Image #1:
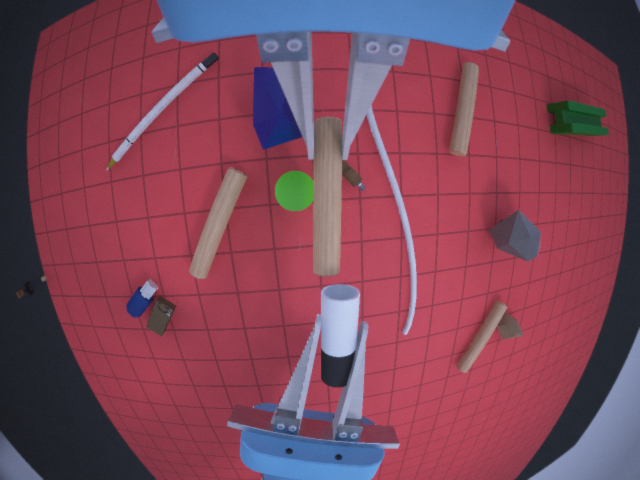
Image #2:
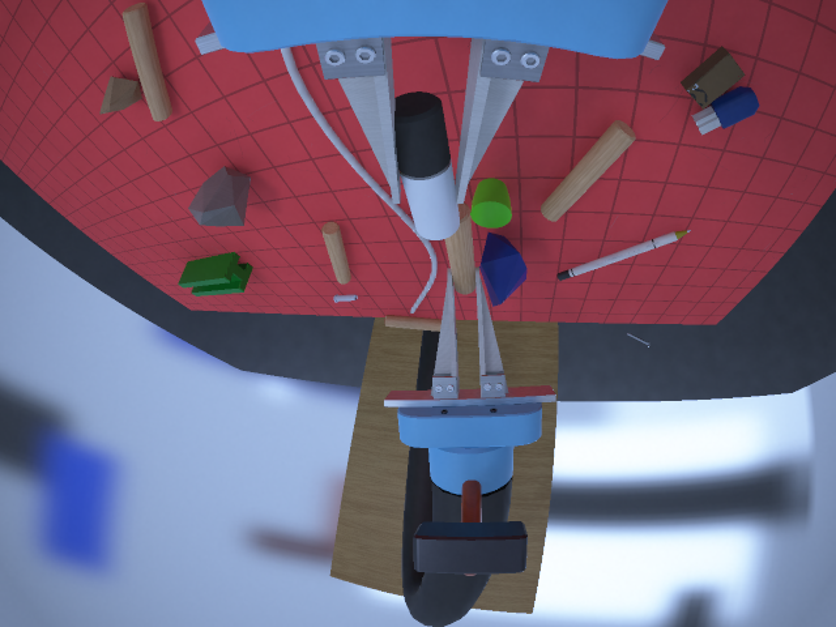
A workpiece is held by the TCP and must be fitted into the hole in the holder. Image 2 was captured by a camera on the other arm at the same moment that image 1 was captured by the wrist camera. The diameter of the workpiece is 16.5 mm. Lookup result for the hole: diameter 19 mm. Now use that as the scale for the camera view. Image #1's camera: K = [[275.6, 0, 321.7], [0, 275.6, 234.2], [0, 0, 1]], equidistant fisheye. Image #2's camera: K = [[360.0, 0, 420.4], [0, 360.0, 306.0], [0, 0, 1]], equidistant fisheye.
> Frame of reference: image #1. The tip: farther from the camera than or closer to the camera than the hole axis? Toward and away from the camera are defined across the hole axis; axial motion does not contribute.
Farther
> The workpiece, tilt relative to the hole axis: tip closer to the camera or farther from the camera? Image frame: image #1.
Closer
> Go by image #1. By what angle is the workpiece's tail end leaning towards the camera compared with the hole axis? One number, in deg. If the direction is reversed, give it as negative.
-6
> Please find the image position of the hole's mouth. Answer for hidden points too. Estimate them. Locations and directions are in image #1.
(340, 292)
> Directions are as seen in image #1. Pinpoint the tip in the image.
(326, 273)
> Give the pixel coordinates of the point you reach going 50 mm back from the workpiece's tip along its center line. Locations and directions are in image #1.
(327, 190)
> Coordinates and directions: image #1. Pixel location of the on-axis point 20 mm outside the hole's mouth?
(341, 259)
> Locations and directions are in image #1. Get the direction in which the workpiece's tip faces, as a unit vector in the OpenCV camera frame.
[-0.01, 0.99, 0.15]
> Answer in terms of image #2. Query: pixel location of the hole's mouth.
(437, 223)
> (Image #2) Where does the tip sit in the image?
(454, 210)
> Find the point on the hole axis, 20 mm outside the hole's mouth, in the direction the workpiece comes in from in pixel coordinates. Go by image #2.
(442, 247)
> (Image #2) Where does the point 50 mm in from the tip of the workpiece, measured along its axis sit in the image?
(461, 257)
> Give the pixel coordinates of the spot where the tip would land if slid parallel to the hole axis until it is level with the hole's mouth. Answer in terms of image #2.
(453, 202)
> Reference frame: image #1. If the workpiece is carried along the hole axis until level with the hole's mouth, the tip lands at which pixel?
(326, 282)
